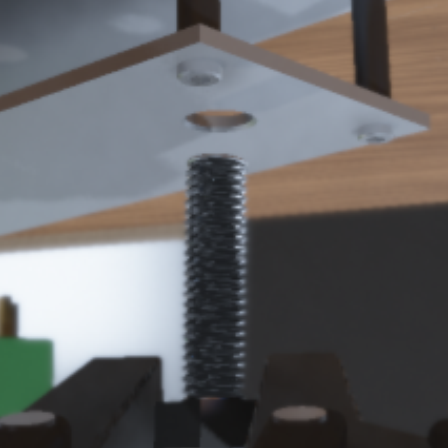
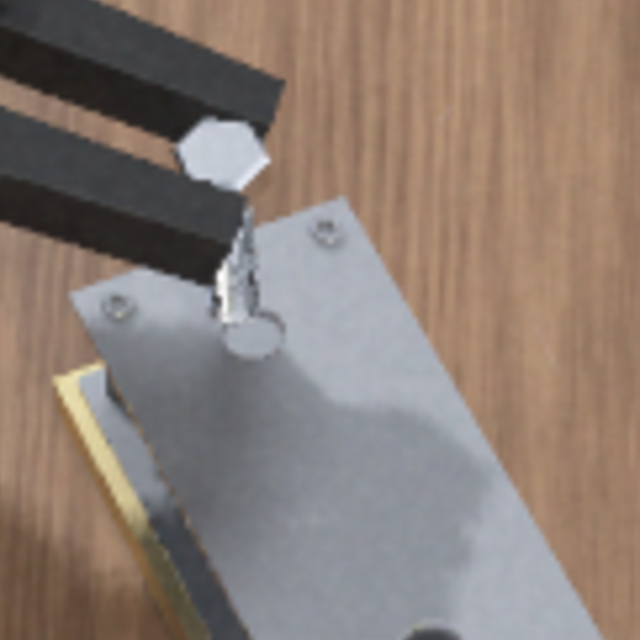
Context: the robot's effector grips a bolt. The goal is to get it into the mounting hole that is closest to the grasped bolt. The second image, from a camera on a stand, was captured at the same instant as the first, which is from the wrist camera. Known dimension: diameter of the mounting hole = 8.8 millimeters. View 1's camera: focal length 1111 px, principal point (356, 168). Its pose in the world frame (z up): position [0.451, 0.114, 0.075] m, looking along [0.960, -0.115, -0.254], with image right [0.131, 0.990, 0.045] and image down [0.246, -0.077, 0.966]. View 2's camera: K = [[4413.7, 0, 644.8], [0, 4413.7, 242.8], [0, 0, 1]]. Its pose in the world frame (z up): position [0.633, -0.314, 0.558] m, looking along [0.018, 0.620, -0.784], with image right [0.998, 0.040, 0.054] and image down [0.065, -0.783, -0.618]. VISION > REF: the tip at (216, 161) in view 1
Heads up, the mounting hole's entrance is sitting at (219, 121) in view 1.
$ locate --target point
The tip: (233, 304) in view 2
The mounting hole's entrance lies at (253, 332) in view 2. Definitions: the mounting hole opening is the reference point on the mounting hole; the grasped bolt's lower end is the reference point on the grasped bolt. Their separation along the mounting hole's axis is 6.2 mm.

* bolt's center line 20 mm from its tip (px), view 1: (213, 318)
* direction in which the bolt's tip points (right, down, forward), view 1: [-0.02, -0.96, 0.28]
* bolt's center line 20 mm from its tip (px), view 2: (226, 222)
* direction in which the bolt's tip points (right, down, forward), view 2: [-0.02, 0.60, 0.80]
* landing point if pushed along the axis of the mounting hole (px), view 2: (234, 330)
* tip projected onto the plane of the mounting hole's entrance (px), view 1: (215, 115)
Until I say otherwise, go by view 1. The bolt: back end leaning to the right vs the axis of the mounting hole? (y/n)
no
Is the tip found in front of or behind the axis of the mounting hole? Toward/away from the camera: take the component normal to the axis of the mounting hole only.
in front
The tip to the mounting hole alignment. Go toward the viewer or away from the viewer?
away
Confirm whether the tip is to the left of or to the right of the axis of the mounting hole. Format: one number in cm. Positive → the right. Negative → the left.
-0.05
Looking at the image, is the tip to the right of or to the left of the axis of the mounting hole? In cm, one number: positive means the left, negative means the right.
+0.05
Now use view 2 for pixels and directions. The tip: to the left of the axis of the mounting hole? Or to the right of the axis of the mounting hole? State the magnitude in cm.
0.28 cm left
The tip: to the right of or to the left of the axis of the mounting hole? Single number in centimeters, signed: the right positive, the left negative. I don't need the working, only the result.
-0.28
